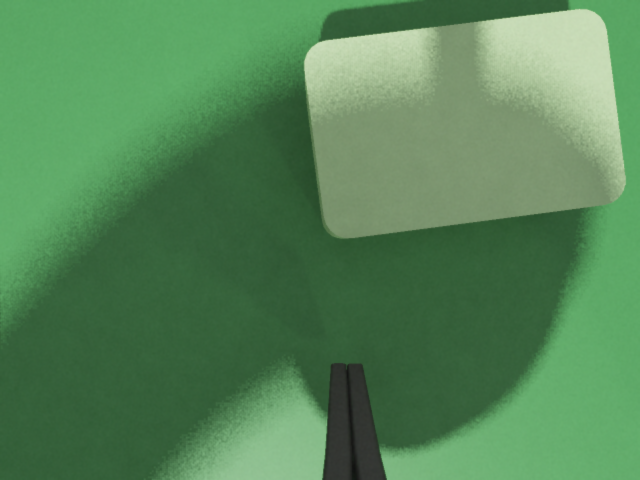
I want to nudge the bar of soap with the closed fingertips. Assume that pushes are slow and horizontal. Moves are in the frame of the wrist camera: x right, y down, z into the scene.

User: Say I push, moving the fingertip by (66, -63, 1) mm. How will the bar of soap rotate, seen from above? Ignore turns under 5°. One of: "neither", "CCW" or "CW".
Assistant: CCW

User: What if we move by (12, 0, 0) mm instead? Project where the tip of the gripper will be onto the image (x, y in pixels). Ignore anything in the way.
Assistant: (385, 379)

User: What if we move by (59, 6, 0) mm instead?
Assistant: (541, 401)

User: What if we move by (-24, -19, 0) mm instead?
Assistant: (264, 316)

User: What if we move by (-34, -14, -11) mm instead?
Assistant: (220, 344)

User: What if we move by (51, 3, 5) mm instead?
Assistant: (507, 384)
